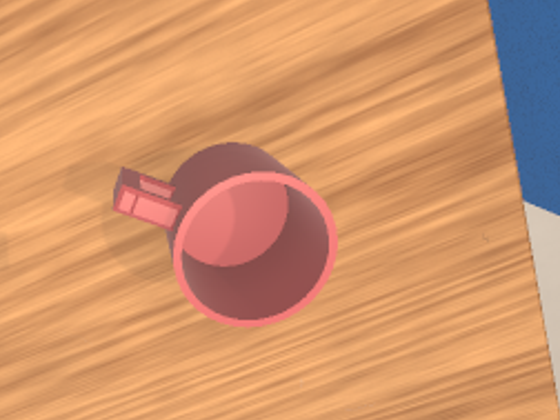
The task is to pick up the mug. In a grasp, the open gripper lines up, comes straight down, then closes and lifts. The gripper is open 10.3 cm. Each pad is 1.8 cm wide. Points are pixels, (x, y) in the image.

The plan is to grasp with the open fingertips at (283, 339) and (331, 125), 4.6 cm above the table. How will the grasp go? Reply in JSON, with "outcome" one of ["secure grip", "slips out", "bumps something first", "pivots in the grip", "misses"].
{"outcome": "slips out"}
